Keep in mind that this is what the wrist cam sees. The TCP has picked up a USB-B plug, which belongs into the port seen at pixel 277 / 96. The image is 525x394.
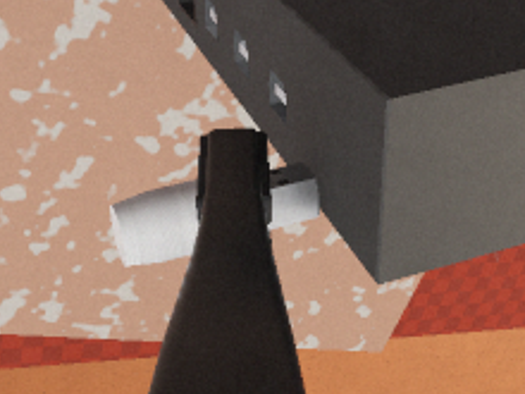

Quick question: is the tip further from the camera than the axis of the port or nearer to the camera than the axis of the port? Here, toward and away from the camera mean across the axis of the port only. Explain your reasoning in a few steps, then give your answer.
Tip at (310, 187), port at (277, 96)
Gap along the axis ≈ 1.6 mm
Pushed straight in, it lands at (318, 185)
Its miss has a component of 20.0 px nearer to the camera
Scale that way ≈ 1.86 px/mm
Offset = 20.0 / 1.86 = 10.8 mm
So: Nearer
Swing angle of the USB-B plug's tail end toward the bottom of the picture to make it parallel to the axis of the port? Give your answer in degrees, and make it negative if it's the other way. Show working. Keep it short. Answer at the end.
Tip at (310, 187)
30 mm back along its center line: (142, 229)
If it were straight, that would be at (141, 228)
The difference has a component of 0.9 px toward the bottom of the picture
At about 6.12 px/mm, that's 0.9 / 6.12 = 0.1 mm
Its tail end leans asin(0.1 / 30) = 0° that way
So: 0
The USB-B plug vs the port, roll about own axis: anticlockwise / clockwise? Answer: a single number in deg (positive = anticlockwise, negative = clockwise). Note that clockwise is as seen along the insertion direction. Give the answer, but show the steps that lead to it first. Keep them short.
Across its tip, its midline runs from (310, 169) to (310, 204)
Matched to the port, that would run from (310, 169) to (309, 204)
So it's rolled about 1° anticlockwise
So: 1
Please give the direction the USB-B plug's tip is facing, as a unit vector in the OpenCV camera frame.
[0.94, -0.22, 0.26]
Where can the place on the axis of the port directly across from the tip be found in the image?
(269, 97)
